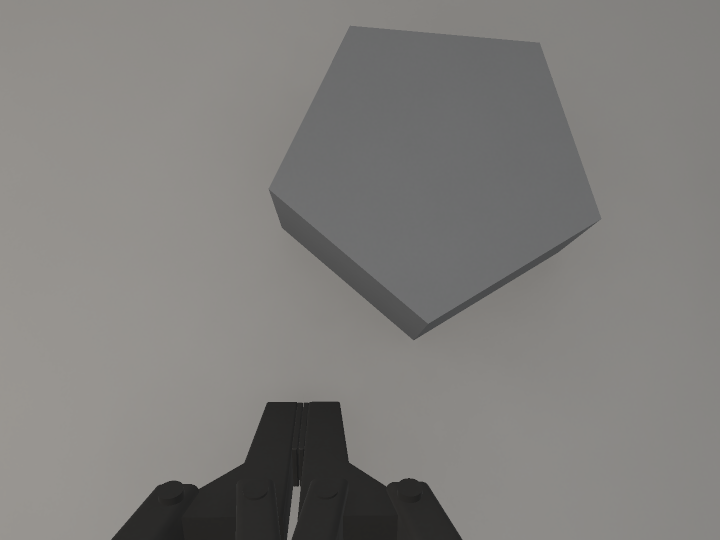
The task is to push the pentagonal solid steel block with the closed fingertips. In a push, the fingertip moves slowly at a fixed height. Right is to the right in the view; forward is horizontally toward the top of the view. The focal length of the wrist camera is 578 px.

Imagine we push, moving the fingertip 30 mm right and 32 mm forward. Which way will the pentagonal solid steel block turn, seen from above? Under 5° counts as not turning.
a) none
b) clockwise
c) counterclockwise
c
